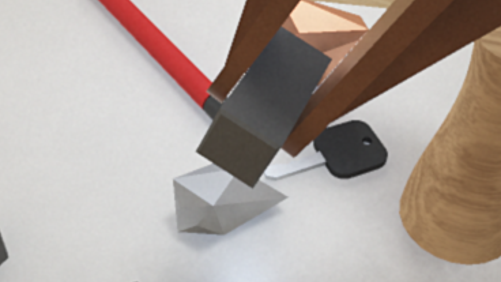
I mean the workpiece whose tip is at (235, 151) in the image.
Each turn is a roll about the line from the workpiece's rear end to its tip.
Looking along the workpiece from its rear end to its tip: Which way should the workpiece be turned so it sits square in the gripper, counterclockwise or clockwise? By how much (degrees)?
Counterclockwise, 6°
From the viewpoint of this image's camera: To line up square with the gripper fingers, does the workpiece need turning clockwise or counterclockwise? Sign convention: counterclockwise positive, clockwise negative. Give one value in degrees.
-6
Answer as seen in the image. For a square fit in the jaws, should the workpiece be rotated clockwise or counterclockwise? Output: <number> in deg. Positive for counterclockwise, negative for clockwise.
-6
